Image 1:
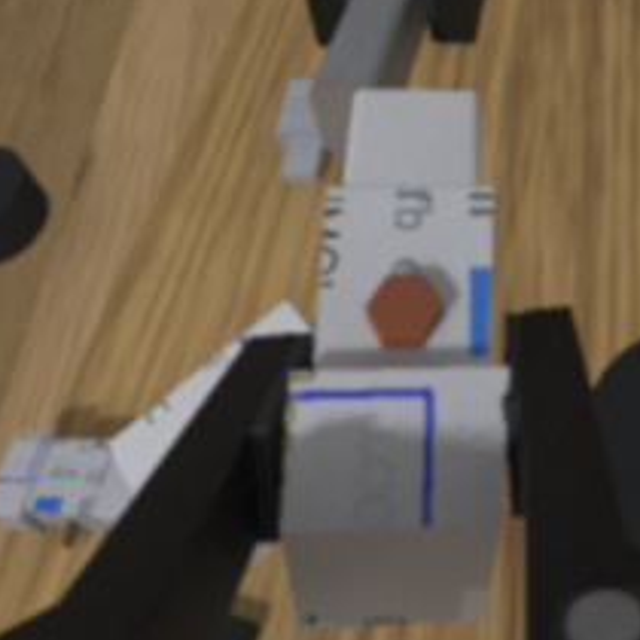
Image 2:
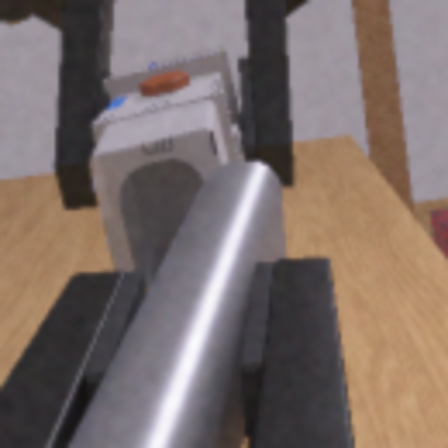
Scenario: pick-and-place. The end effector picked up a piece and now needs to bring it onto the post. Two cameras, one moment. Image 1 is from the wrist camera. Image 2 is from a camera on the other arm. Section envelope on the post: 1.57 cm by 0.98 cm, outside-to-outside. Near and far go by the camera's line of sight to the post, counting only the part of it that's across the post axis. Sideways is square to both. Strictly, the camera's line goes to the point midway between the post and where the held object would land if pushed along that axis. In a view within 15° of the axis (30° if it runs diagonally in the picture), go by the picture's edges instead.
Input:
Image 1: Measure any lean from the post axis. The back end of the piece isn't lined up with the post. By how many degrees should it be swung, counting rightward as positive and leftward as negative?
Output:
-10°
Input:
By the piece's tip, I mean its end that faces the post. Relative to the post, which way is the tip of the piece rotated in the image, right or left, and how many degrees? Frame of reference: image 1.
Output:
Left, 10 degrees
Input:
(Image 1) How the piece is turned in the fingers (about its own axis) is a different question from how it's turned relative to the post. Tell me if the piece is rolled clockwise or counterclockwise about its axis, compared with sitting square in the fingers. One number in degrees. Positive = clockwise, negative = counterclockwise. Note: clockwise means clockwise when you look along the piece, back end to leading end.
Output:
8
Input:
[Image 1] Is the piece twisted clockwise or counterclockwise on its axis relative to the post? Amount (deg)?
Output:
8 degrees clockwise
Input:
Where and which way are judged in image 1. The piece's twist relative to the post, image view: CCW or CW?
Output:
CW
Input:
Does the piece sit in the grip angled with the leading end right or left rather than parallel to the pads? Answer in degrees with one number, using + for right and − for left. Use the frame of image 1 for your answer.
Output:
0
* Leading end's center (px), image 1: x=416, y=145
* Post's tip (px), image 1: x=349, y=121
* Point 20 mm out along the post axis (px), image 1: x=302, y=244
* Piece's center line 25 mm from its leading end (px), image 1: x=407, y=319
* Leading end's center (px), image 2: x=169, y=227
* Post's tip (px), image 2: x=244, y=225
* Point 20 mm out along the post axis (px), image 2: x=266, y=165
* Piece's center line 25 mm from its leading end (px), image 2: x=179, y=166
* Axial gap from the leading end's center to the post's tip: 2.8 mm
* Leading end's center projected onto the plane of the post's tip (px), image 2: x=164, y=236
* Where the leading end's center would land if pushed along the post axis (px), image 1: x=420, y=129
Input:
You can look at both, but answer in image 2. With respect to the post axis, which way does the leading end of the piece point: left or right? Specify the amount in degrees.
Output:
7 degrees right
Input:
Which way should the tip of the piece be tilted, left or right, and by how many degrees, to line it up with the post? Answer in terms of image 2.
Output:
Left, 7 degrees
